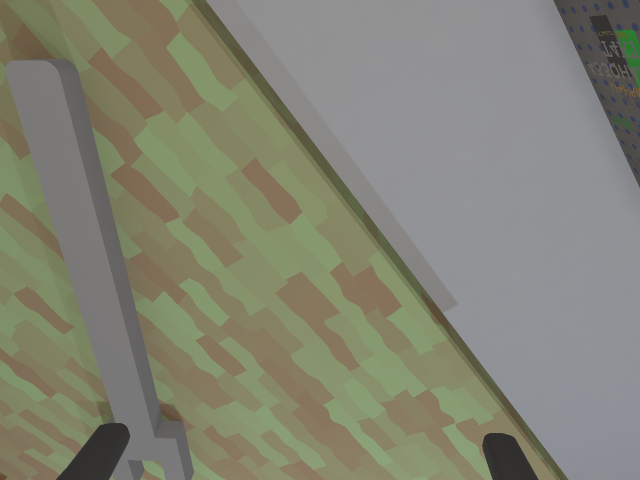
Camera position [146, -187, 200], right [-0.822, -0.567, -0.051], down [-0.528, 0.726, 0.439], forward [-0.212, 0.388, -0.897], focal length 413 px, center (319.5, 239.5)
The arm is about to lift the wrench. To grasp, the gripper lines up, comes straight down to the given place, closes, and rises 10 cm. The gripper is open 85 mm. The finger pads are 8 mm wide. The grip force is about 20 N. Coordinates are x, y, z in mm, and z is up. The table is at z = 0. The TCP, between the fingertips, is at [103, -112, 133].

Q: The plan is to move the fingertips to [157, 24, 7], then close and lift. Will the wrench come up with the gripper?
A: Yes

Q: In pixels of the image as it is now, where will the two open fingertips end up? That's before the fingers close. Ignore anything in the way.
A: [58, 341] and [193, 343]

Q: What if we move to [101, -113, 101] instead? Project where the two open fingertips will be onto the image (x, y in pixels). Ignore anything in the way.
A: [184, 347] and [460, 351]

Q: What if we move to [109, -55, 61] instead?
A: [142, 358] and [330, 361]
